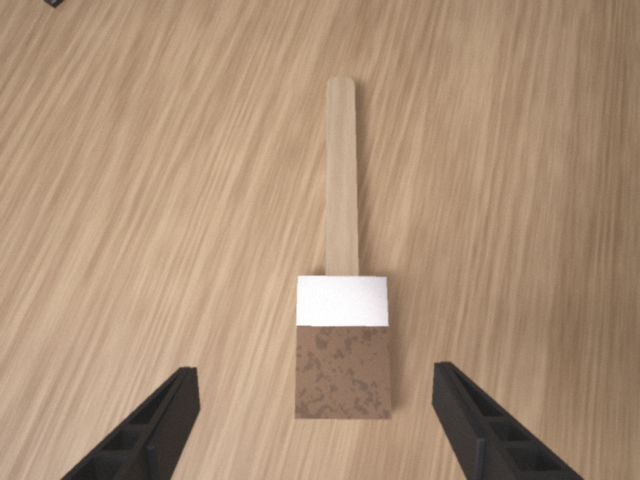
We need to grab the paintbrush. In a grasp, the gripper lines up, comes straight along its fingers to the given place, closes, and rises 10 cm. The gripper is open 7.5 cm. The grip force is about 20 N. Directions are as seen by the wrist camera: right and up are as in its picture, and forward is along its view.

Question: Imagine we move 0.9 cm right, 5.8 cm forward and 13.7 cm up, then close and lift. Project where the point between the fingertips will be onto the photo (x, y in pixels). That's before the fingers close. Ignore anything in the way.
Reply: (337, 47)

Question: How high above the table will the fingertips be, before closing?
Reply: 7.2 cm

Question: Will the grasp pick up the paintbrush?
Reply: No
